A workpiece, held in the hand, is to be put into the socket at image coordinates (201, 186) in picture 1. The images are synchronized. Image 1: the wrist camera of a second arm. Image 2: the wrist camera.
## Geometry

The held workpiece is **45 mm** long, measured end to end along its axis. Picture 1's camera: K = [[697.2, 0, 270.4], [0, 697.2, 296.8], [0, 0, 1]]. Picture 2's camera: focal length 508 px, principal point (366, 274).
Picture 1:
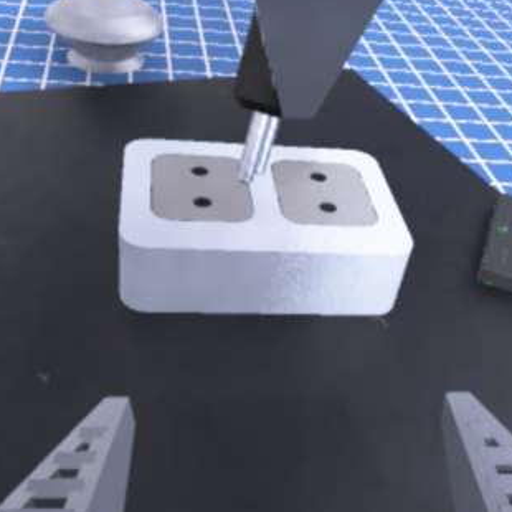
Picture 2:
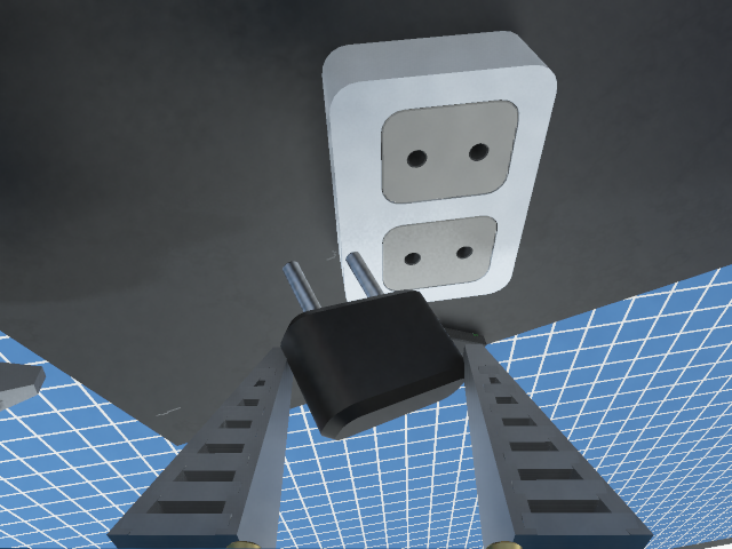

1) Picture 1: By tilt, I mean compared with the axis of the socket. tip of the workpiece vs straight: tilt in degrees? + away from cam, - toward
-21°
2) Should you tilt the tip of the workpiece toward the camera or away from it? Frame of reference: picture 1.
away
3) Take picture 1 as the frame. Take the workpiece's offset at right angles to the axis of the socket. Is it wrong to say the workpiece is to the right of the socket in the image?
No
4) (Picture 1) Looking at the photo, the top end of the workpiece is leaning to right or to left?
right
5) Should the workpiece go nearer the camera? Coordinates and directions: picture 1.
No
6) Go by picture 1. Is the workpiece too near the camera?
Yes
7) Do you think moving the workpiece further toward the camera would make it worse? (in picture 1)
Yes
